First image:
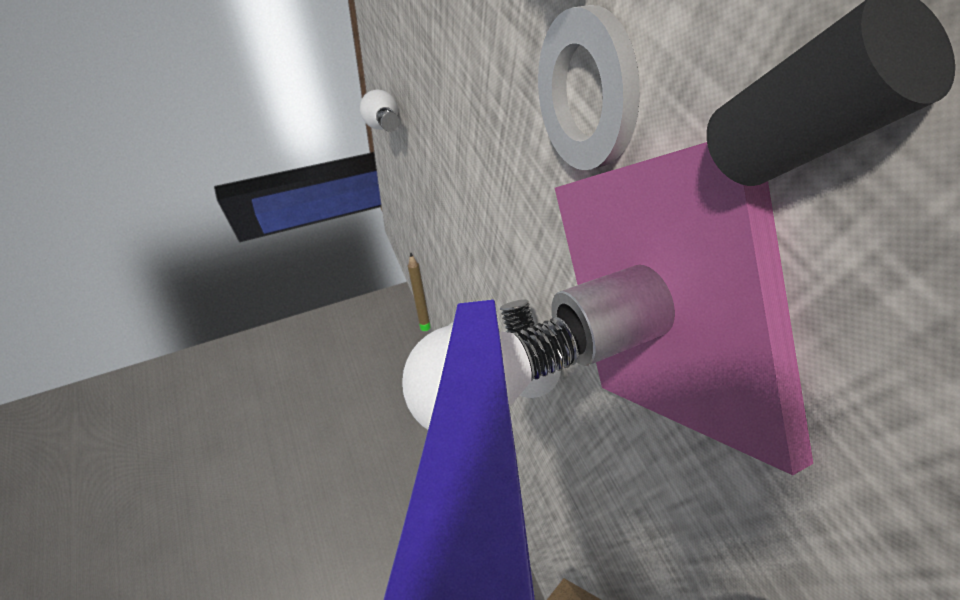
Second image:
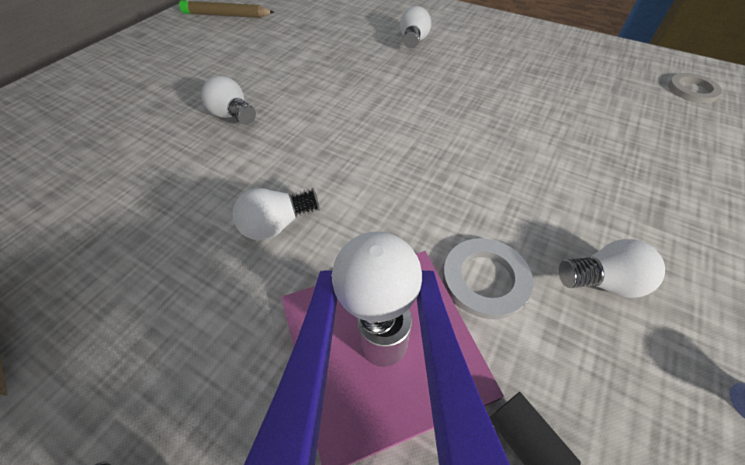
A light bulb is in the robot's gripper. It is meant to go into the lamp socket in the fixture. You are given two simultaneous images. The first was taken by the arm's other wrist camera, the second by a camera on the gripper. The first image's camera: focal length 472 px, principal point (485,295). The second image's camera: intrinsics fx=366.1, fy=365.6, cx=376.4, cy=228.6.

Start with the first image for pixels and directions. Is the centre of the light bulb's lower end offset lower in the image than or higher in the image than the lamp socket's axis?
Lower
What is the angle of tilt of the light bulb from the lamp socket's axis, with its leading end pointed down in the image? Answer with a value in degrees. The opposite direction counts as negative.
0
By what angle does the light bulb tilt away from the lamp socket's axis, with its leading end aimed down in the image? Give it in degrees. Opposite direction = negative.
0
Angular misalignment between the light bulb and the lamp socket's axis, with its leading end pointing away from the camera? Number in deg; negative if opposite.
-1
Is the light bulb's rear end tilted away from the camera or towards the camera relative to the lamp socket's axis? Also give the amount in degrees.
1° away
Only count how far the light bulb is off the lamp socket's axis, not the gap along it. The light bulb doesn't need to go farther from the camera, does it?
No, it doesn't.
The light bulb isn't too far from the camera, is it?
Yes, it is.
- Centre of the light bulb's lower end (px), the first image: (565,340)
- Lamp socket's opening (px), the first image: (570,329)
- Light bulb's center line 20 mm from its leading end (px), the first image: (498,366)
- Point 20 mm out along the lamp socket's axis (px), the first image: (504,354)
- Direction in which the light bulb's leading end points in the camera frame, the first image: [0.91, -0.30, 0.28]
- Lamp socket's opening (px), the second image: (384,318)
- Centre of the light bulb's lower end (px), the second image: (377,317)
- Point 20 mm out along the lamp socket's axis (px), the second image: (385,295)
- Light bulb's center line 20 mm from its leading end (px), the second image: (377,292)
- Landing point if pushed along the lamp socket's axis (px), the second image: (377,319)
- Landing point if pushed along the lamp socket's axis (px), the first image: (572,338)
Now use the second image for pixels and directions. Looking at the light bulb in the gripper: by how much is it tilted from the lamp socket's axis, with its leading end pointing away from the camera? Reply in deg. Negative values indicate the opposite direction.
-1
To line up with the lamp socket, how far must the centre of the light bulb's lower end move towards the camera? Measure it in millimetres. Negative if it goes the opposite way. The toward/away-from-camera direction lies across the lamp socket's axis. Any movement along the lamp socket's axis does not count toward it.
-0.4
